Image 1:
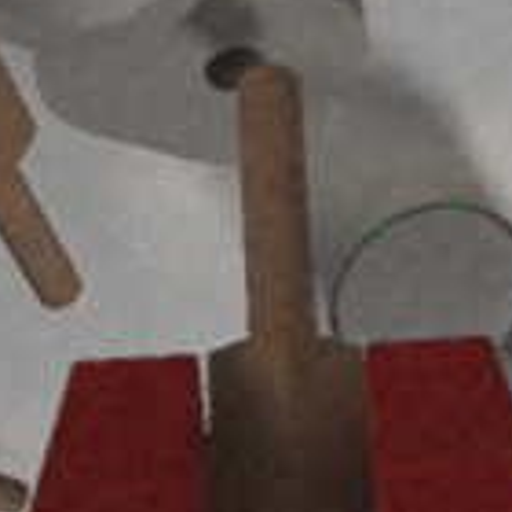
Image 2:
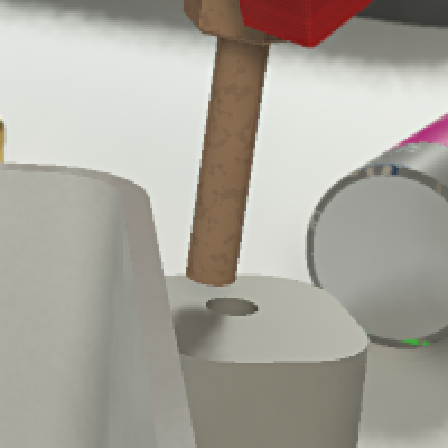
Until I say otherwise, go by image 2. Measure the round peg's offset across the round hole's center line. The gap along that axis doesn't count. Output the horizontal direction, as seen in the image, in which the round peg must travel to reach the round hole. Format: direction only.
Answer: right
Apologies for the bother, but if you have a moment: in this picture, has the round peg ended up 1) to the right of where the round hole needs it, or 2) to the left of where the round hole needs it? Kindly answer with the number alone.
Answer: 2
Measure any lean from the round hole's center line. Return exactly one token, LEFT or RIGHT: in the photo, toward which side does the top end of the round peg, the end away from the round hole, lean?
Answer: RIGHT
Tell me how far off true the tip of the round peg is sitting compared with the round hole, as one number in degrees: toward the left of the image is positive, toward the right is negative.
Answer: 3°
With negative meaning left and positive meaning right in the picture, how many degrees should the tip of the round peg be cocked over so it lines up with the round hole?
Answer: 3°
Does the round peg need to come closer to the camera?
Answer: Yes.
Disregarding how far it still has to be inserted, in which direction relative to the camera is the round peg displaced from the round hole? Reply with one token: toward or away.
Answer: away
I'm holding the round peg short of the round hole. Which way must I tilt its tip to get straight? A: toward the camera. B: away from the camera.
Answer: A
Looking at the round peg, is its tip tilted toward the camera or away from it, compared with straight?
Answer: away
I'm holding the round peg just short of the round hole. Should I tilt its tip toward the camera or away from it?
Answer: Toward the camera.
